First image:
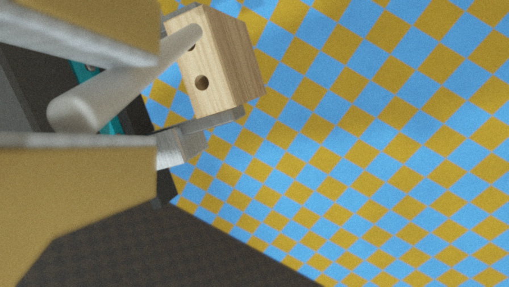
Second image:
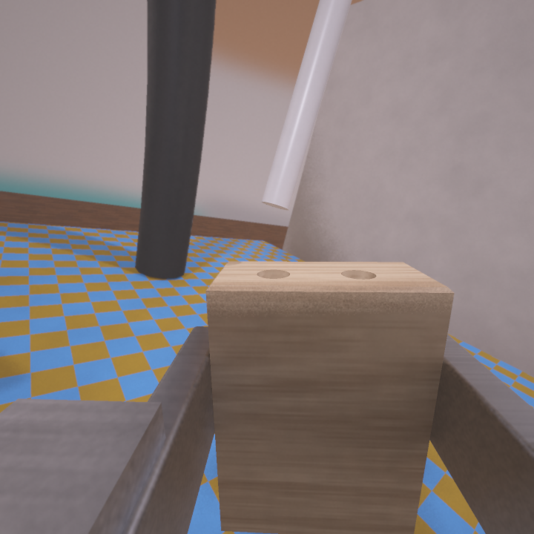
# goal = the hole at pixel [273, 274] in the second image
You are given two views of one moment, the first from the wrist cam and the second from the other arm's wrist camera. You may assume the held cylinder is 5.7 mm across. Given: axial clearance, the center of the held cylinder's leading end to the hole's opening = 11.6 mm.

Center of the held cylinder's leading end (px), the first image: (194, 32)
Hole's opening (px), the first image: (188, 43)
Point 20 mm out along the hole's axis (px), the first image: (158, 39)
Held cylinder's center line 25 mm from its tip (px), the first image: (174, 45)
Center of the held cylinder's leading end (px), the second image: (275, 205)
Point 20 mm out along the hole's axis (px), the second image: (273, 155)
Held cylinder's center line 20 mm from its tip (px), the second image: (305, 103)
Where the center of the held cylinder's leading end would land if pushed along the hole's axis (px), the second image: (275, 262)
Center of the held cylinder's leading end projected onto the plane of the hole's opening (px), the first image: (208, 35)
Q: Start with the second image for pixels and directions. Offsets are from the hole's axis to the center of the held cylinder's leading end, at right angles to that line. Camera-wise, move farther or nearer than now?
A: Nearer
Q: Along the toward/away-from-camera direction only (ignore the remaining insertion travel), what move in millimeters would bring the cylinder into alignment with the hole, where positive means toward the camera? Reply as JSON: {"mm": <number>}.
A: {"mm": 8.5}
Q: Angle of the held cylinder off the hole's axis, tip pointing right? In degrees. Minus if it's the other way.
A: -16.7
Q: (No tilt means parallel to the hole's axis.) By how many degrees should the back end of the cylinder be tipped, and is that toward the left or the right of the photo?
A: 16.7°, toward the left.
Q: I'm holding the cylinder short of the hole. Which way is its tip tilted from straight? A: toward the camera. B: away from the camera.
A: A
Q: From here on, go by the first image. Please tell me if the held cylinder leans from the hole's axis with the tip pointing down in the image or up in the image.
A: Up
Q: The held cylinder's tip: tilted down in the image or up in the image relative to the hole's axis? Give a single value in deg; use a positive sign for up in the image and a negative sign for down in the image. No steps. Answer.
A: 10.4
